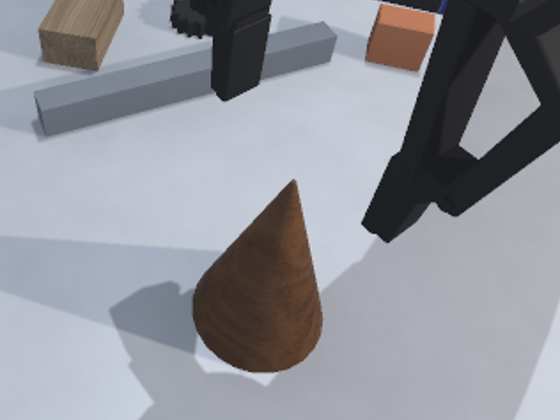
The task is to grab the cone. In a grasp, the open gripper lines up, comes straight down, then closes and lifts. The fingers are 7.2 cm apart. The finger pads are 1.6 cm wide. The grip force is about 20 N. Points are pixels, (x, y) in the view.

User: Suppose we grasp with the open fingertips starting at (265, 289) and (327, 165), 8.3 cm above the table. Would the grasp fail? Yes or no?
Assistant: No
